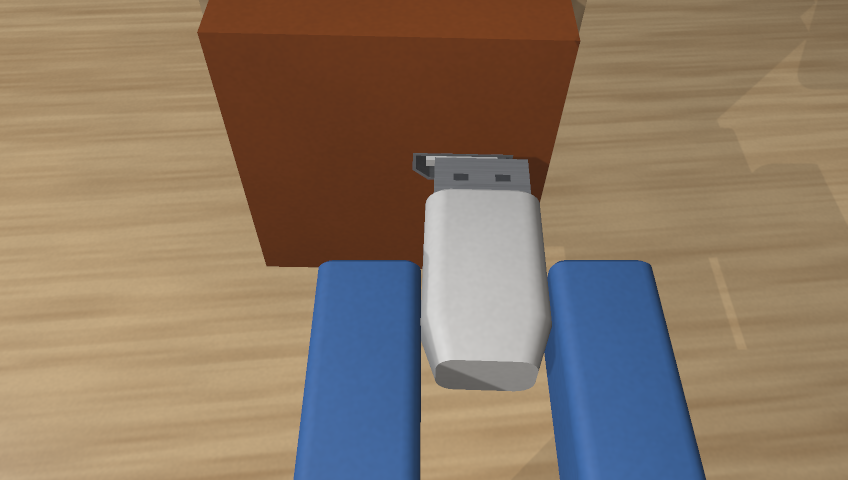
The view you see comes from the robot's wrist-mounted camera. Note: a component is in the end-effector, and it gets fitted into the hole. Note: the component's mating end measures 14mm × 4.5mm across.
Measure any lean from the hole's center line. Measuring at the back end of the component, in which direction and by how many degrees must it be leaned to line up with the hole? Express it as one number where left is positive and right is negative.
-2°

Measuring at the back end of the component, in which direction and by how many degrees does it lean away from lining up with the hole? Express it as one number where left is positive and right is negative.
+2°

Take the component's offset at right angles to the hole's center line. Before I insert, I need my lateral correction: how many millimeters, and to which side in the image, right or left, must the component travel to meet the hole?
2.9 mm, left

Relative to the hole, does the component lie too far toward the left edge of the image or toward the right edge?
It lies too far toward the right edge.

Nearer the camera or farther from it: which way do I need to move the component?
Farther from it.

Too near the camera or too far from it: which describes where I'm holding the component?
Too near the camera.
